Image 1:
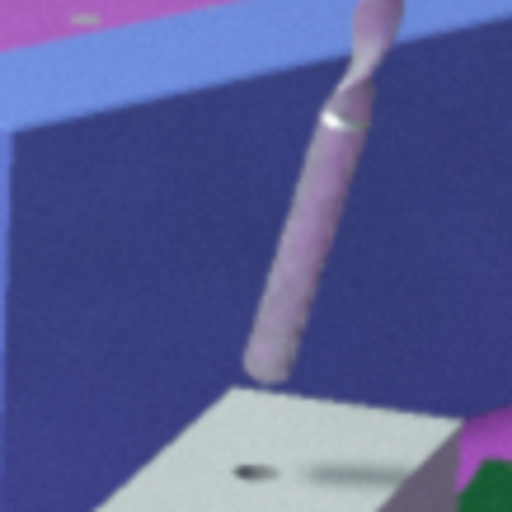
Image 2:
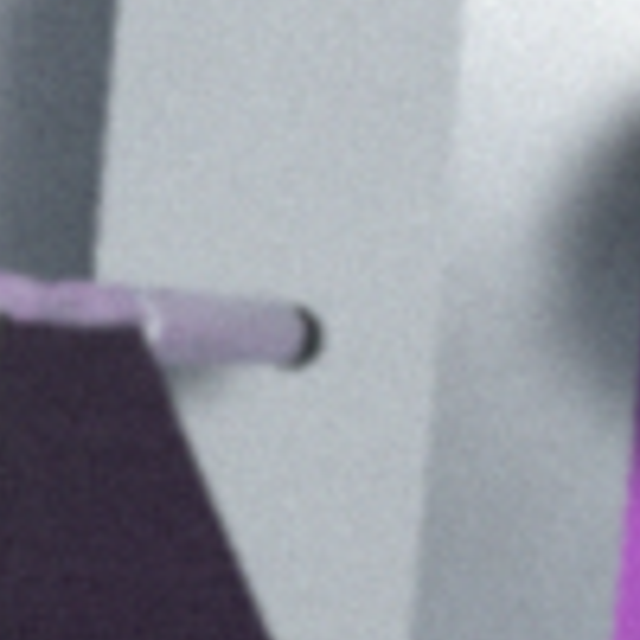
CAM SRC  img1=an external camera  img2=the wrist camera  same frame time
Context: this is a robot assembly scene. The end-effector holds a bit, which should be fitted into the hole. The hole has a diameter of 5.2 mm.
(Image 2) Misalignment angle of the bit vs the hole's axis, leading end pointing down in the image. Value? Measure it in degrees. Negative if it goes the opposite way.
10
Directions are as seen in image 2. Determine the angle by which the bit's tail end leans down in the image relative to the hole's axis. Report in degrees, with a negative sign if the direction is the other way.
-10
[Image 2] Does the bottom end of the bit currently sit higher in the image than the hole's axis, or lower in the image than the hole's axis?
Higher
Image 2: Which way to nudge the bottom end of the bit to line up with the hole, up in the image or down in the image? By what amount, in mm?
Down, 2.6 mm
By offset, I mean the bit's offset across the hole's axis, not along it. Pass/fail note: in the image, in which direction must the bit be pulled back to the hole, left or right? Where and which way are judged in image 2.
Right
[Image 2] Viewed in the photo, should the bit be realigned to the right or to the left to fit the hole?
Right
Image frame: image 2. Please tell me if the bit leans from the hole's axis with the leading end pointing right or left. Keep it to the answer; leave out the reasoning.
Right
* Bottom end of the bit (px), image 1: (264, 372)
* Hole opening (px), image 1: (256, 472)
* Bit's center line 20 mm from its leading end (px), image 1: (316, 210)
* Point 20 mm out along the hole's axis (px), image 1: (265, 289)
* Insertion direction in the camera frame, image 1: [-0.09, 0.96, 0.27]
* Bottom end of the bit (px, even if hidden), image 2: (272, 331)
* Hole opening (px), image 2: (289, 337)
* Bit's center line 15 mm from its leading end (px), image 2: (205, 329)
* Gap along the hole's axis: 11.9 mm
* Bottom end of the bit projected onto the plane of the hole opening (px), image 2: (276, 303)
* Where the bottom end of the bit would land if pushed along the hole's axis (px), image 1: (259, 481)
